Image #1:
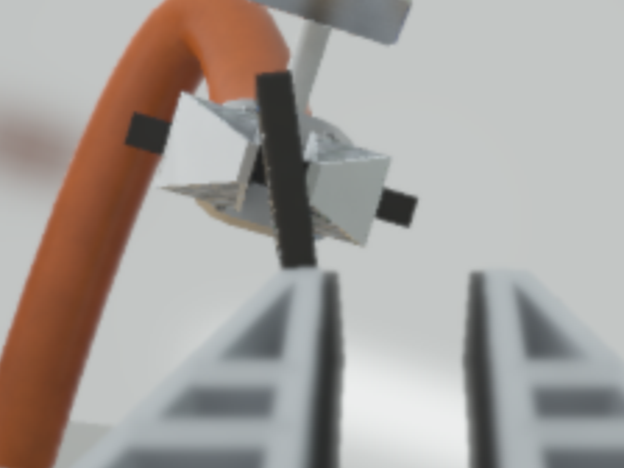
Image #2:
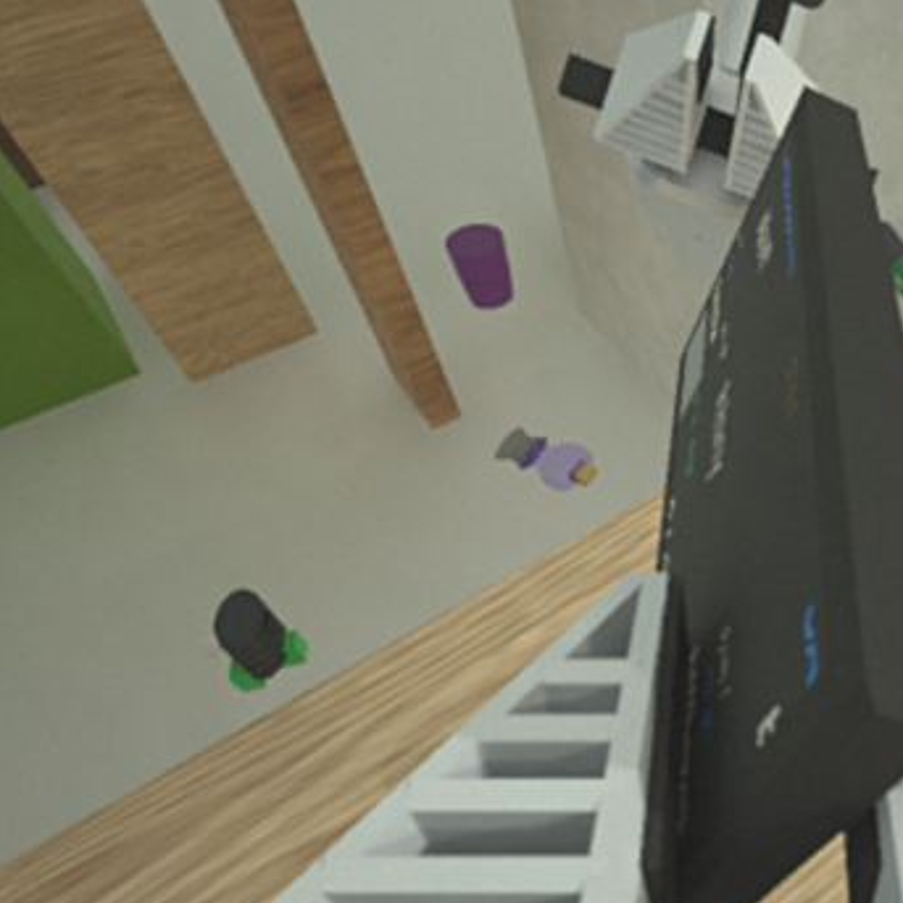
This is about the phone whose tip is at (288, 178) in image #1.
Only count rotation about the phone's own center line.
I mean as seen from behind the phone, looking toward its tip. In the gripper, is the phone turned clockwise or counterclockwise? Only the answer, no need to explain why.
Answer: clockwise
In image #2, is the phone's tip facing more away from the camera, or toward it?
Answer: away
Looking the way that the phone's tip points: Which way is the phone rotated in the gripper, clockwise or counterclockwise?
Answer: clockwise
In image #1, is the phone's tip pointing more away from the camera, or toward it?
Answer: toward
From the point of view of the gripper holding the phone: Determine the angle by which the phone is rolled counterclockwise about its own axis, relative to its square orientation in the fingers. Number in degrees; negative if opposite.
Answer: -24
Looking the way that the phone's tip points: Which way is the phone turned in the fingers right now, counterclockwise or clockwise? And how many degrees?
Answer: clockwise, 24 deg
